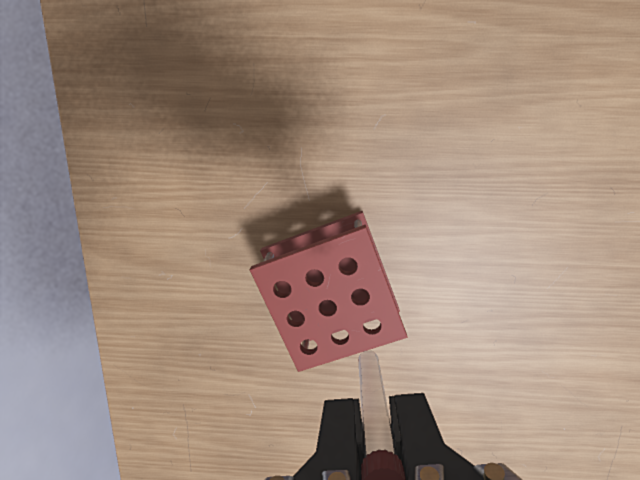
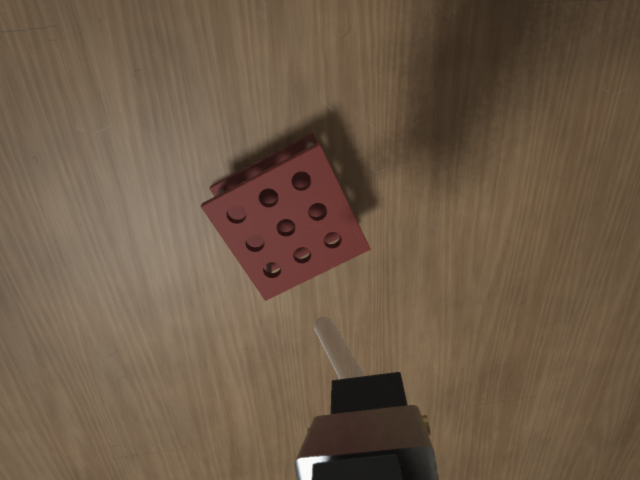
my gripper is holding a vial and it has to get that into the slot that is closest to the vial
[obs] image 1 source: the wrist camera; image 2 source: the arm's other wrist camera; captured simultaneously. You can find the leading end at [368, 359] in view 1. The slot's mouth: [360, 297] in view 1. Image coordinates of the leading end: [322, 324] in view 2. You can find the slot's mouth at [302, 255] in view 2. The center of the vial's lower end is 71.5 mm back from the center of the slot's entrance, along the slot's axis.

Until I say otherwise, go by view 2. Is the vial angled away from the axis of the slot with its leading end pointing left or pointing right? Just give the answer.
Left

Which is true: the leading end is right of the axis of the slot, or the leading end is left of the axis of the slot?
Right
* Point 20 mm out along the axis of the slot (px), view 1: [362, 312]
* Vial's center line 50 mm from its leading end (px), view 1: [376, 422]
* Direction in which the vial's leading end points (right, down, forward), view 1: [0.07, -0.12, 0.99]
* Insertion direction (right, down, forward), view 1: [0.05, -0.30, 0.95]
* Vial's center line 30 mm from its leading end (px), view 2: [346, 367]
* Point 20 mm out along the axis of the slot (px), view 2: [304, 270]
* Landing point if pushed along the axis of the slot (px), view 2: [308, 254]
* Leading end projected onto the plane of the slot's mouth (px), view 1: [360, 291]
